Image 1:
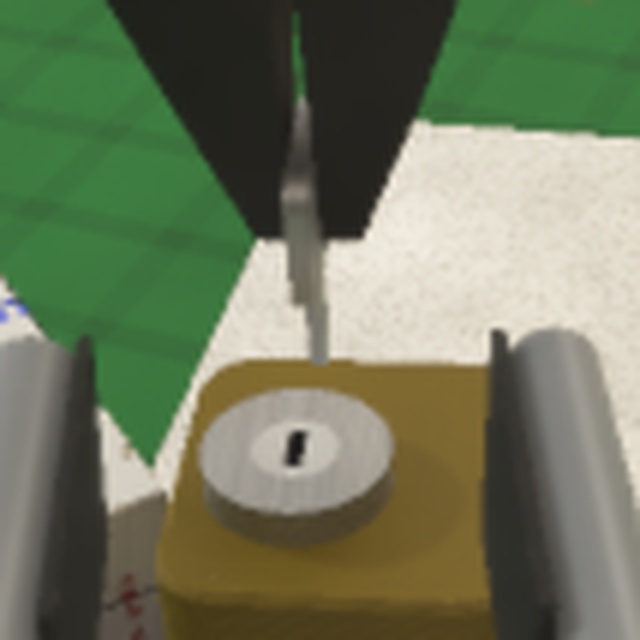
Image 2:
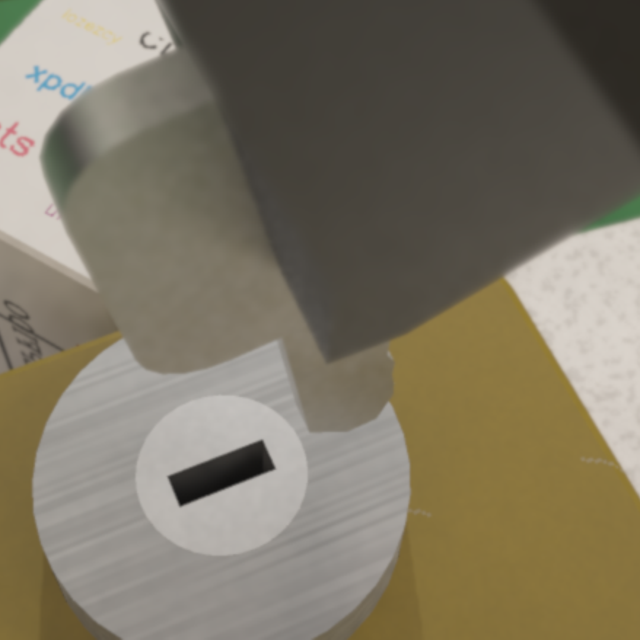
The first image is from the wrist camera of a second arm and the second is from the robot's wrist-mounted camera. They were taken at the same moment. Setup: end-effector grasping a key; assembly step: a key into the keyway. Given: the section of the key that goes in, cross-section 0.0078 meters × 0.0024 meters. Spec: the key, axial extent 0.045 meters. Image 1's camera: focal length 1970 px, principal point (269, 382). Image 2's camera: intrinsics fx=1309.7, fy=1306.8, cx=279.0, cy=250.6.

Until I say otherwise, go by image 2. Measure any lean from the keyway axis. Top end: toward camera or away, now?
toward
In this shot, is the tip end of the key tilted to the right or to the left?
It's tilted to the right.
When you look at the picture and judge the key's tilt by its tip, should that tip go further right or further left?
The tip should go further left.
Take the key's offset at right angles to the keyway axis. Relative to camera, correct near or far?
Near
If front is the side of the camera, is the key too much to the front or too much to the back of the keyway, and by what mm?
Too much to the back, 0.7 mm.
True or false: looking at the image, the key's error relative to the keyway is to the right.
True
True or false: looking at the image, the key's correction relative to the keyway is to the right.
False
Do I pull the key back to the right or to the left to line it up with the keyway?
left
